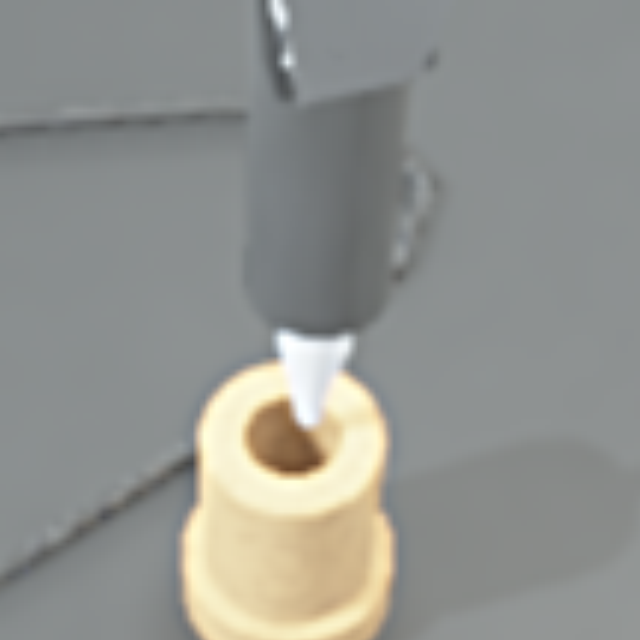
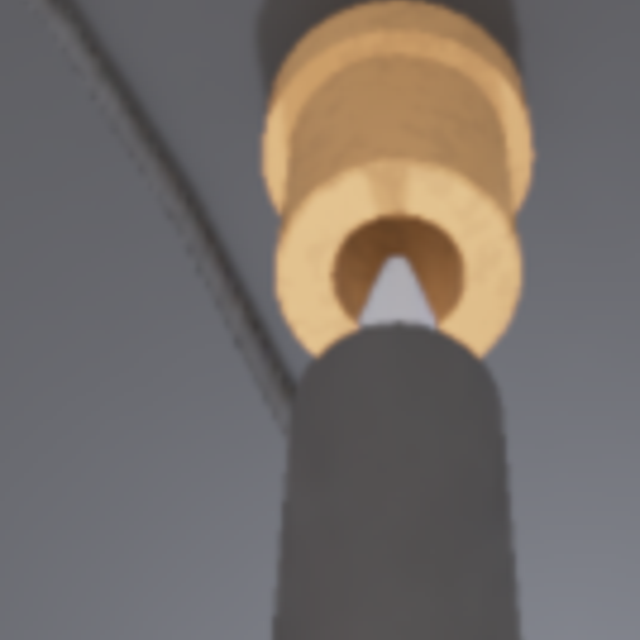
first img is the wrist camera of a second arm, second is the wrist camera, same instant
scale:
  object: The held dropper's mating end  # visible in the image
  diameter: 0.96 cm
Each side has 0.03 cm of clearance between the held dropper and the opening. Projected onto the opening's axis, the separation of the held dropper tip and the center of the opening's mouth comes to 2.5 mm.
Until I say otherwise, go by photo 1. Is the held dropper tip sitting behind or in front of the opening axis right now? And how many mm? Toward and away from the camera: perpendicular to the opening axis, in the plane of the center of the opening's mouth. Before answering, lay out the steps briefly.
Photo 1: tip at (310, 417), opening at (292, 436)
Photo 2: tip at (397, 269), opening at (398, 276)
Let g be the gap along the axis, d the offset away from photo 1's camera, and s the offset to the right in photo 1
s ≈ 1.7 mm
In photo 1 it looks 1.9 mm out along the axis: 0.57 g + 0.82 d = 1.9
In photo 2 it looks -0.1 mm across the axis (right is positive): -0.96 d + 0.27 s = -0.1
Solving: g = 2.5 mm, d = 0.6 mm
Final answer: Behind, 0.6 mm

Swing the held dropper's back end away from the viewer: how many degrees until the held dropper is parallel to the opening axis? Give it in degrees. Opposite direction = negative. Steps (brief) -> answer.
If it were straight, the held dropper would be seen about 35° from end-on
It's seen about 35° from end-on
Its back end leans 35 - 35 = 0°
Final answer: 0

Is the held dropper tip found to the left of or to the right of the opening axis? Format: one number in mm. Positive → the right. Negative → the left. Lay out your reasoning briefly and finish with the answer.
Tip at (310, 417), opening at (292, 436)
Gap along the axis ≈ 2.5 mm
Pushed straight in, it lands at (309, 432)
Its miss has a component of 16.4 px to the right
Scale that way ≈ 9.85 px/mm
Offset = 16.4 / 9.85 = 1.7 mm
Final answer: 1.7

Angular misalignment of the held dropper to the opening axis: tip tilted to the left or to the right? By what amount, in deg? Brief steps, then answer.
Tip at (310, 417)
30 mm back along its center line: (321, 226)
If it were straight, that would be at (319, 227)
The difference has a component of 2.6 px to the right
At about 10.99 px/mm, that's 2.6 / 10.99 = 0.2 mm
Its back end leans asin(0.2 / 30) = 0° that way
Final answer: 0°
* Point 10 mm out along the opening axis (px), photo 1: (295, 377)
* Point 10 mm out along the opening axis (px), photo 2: (398, 340)
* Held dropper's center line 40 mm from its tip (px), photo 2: (396, 574)
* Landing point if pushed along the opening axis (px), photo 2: (396, 254)
